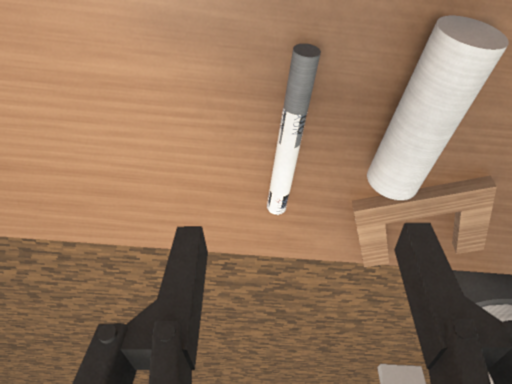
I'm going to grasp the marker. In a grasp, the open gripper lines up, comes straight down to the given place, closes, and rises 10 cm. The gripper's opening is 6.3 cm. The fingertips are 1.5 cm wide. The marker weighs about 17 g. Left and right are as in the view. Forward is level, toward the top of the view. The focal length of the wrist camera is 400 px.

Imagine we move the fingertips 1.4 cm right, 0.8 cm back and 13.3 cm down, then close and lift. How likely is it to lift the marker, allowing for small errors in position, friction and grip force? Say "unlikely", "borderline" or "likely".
unlikely
